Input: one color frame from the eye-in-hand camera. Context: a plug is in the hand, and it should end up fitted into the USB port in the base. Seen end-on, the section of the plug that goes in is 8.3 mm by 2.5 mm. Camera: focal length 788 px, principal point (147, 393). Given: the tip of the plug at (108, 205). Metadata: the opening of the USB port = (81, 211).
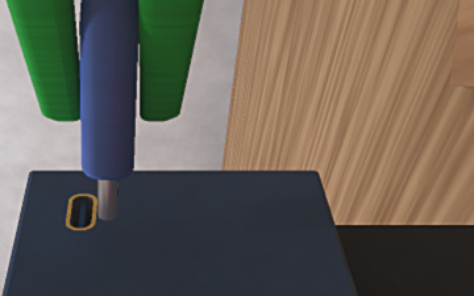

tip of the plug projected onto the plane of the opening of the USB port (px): (109, 233)
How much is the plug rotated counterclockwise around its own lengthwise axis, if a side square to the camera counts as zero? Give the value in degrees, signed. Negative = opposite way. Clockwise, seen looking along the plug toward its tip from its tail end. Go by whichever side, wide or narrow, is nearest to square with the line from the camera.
-2
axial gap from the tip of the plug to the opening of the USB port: 4 mm
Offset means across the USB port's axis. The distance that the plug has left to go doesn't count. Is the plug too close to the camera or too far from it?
Too close
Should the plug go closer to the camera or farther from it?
Farther
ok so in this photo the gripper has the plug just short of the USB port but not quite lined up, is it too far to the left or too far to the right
too far to the right
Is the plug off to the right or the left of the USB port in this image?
The right
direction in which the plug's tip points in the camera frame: [-0.04, 0.72, 0.69]
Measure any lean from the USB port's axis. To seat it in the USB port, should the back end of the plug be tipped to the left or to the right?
left
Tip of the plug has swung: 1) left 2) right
1
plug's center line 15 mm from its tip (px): (109, 96)
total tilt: 3°
